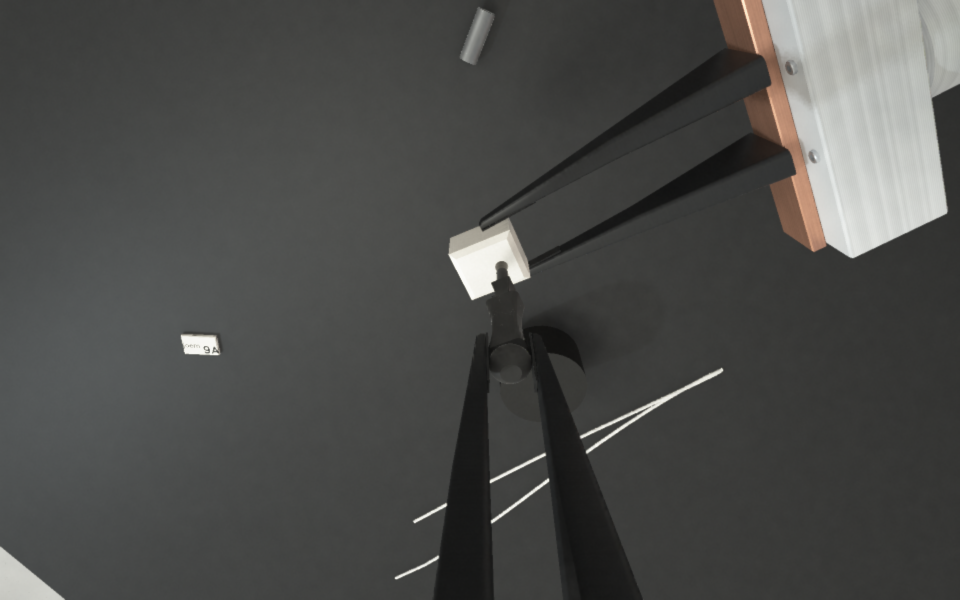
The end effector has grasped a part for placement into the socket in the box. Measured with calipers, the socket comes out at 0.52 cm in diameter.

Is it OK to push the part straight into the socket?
Yes. It's lined up and straight, so slide it straight in.
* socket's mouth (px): (501, 266)
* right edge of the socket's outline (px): (508, 266)
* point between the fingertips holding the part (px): (508, 338)
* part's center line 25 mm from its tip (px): (505, 306)
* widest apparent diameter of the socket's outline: 13 px
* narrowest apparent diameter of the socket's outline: 12 px
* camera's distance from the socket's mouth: 22.4 cm
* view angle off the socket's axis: 27°
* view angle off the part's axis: 27°
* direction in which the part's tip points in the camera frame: [-0.01, -0.50, 0.87]
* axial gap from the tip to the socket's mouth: 0.5 cm
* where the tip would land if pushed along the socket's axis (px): (501, 266)
